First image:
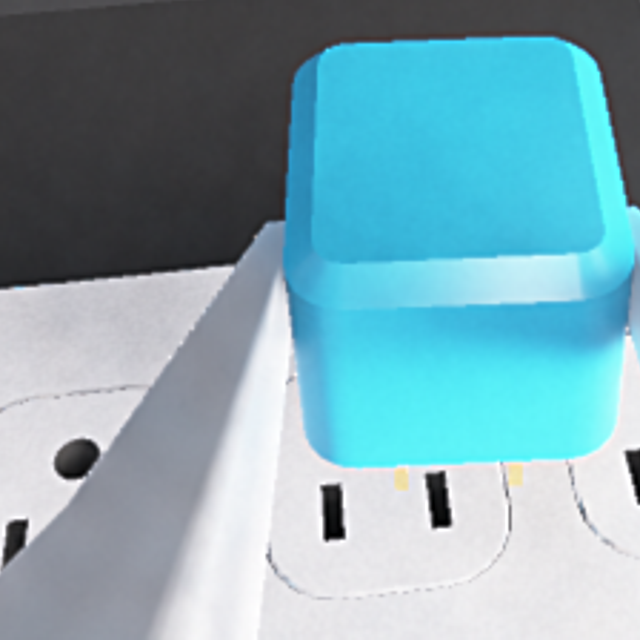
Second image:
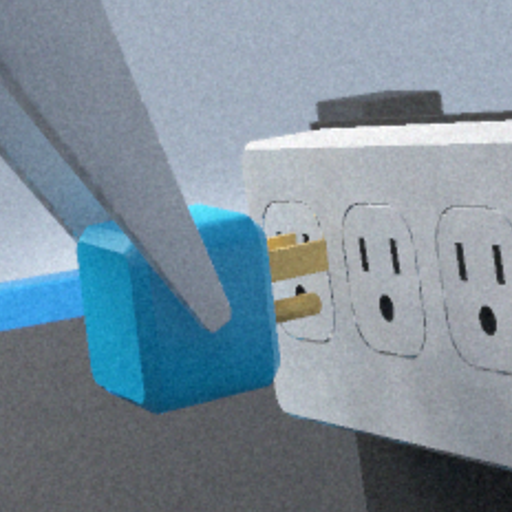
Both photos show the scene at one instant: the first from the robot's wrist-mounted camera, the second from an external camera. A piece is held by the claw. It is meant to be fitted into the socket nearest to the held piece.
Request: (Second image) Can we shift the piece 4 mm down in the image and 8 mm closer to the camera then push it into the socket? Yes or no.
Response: No. Roll the piece 5 degrees counterclockwise, as seen from its back end. Then make that move, and slide it straight in.
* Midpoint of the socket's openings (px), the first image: (382, 467)
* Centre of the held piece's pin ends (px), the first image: (454, 425)
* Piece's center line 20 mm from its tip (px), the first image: (453, 314)
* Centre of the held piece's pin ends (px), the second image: (314, 275)
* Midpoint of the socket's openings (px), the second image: (382, 280)
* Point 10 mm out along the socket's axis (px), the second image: (340, 289)
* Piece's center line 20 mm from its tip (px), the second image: (228, 294)
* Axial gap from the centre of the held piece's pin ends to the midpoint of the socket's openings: 11 mm
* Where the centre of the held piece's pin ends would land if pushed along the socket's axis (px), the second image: (359, 264)
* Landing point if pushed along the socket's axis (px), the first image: (455, 479)
